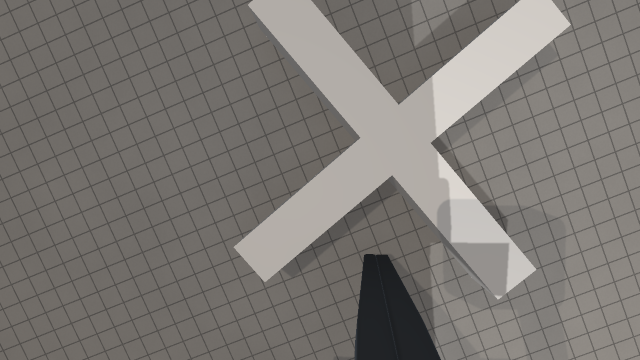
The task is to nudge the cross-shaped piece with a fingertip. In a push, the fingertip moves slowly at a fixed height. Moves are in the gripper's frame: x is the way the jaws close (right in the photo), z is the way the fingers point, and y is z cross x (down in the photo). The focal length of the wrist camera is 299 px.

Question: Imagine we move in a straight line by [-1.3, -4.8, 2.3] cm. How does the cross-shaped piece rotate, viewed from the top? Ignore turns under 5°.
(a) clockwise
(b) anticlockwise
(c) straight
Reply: a

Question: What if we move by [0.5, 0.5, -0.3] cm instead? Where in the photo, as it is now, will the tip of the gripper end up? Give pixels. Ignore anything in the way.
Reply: [385, 274]

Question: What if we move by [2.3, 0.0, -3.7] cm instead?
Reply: [452, 338]
